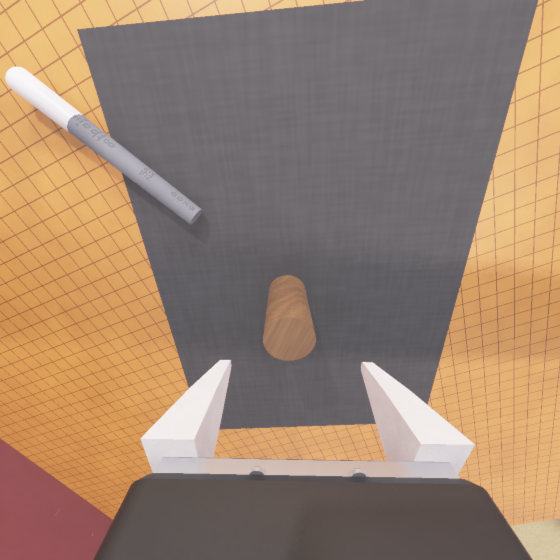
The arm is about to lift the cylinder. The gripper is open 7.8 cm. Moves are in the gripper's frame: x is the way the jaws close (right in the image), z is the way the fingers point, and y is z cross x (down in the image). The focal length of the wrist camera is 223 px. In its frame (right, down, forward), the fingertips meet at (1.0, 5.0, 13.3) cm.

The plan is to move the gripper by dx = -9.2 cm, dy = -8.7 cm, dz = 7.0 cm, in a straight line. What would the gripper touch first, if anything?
Nothing

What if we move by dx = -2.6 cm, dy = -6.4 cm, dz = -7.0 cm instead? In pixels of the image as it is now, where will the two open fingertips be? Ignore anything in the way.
(3, 368) and (395, 375)

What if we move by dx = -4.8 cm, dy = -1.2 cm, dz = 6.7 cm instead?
(191, 293) and (282, 295)

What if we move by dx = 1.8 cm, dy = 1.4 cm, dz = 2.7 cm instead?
(264, 350) and (370, 352)

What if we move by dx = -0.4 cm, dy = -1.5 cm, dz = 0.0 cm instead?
(222, 341) and (358, 344)

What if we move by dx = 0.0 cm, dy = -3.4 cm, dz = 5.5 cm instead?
(243, 275) and (344, 276)

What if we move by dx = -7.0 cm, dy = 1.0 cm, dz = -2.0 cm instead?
(94, 401) and (240, 404)

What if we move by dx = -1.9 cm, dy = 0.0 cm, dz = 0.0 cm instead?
(199, 362) and (329, 364)

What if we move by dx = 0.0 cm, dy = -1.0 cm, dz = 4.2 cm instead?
(241, 311) and (345, 313)
